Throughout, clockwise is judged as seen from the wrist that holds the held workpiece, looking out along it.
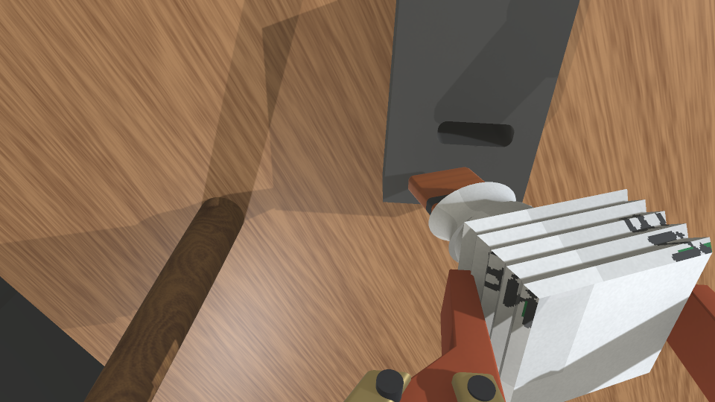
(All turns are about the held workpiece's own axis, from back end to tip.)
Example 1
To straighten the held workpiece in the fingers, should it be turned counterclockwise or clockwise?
clockwise
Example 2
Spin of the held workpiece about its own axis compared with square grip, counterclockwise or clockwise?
counterclockwise
